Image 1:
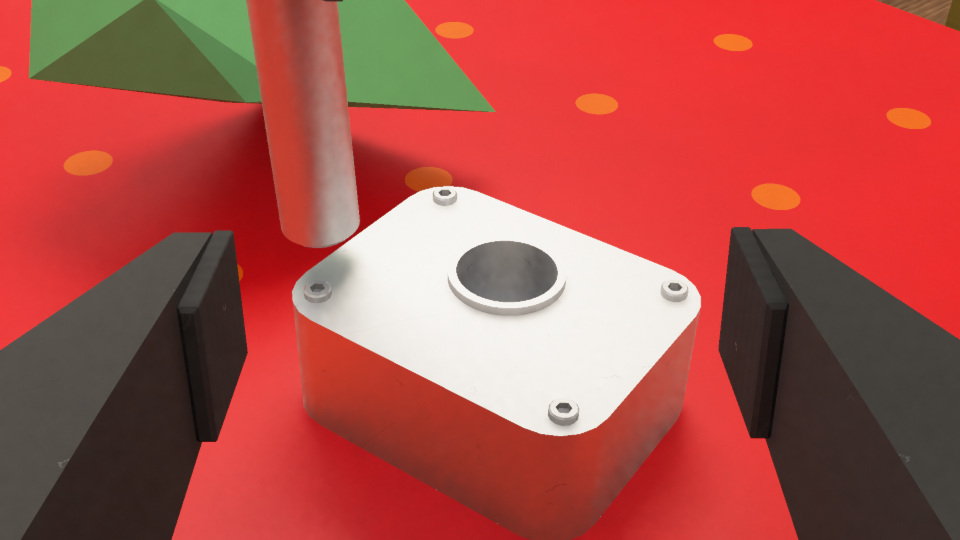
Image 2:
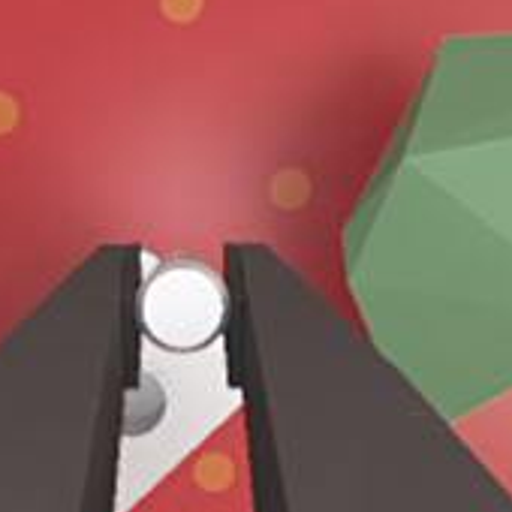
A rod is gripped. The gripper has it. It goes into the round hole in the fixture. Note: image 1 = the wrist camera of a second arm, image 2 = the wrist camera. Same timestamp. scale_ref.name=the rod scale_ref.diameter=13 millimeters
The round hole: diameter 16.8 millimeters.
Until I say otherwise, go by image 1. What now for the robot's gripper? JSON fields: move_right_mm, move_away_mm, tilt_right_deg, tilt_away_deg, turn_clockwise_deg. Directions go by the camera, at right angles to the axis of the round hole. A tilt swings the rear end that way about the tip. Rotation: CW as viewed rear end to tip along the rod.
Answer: {"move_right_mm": 30.6, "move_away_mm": -7.9, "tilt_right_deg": 2, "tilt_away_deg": 0, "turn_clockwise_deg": 0}
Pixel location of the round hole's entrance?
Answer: (507, 270)
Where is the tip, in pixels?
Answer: (321, 229)
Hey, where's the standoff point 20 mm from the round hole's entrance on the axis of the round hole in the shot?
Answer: (511, 167)
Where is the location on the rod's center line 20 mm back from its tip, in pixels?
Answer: (307, 125)
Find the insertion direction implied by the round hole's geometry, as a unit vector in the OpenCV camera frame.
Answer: [-0.02, 0.80, 0.61]
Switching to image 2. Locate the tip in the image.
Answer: (182, 278)
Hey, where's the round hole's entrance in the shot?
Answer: (130, 402)
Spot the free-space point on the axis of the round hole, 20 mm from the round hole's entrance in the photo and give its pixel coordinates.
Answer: (124, 427)
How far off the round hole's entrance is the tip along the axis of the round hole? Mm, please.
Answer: 3.3 mm
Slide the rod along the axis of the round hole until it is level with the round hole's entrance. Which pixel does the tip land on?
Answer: (182, 276)
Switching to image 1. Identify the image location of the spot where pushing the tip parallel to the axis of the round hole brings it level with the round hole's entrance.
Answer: (322, 245)
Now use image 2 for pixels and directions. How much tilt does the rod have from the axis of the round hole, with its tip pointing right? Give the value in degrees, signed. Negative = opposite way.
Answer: 0
